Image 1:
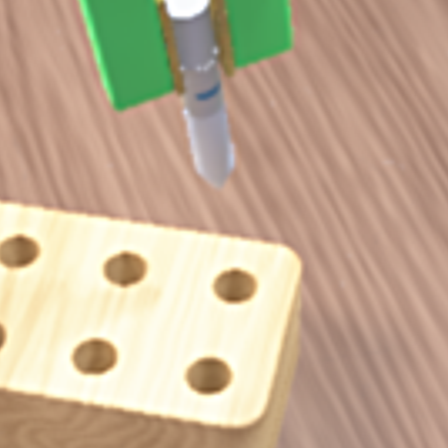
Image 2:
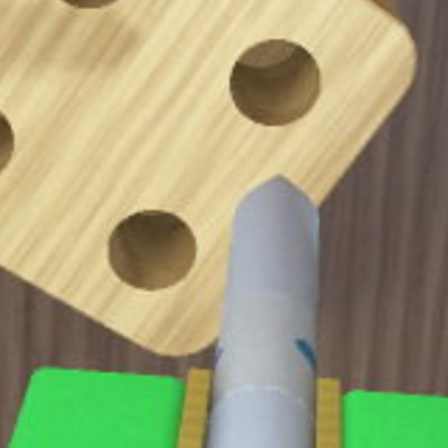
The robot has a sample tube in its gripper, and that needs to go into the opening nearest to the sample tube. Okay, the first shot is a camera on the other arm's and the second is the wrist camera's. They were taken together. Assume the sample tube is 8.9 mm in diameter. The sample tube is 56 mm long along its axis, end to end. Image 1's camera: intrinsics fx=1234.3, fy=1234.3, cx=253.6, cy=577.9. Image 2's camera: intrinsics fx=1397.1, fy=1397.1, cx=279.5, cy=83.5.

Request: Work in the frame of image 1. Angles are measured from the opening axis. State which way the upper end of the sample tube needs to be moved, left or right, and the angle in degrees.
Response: Right, 5 degrees
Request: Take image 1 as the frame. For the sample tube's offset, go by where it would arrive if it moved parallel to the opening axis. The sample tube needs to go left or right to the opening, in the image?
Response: Right
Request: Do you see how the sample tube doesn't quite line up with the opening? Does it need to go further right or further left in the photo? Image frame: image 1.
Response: It needs to go further right.
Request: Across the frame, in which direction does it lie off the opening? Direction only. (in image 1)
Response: left
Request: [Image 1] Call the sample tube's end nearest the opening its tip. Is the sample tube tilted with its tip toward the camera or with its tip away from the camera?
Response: It's tilted 8° with its tip away from the camera.
